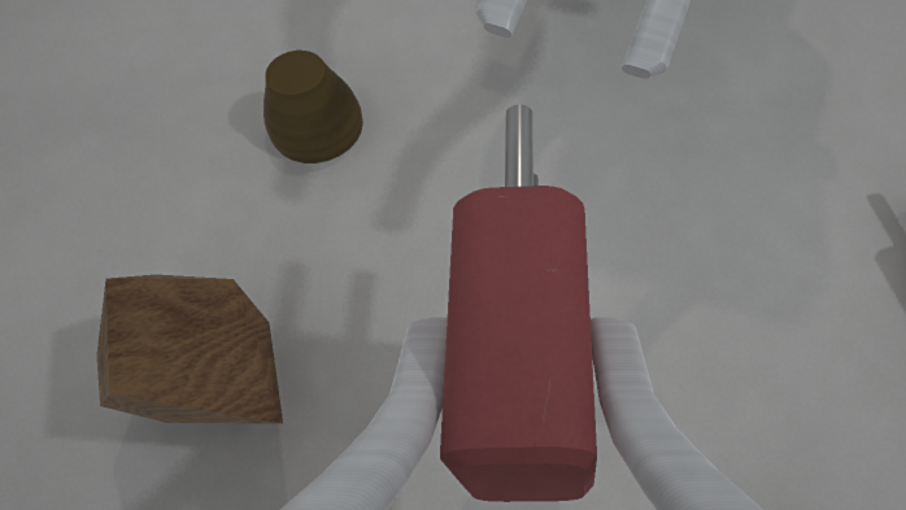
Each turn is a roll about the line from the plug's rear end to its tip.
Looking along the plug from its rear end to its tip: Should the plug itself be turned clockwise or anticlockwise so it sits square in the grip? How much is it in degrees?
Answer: clockwise, 4°
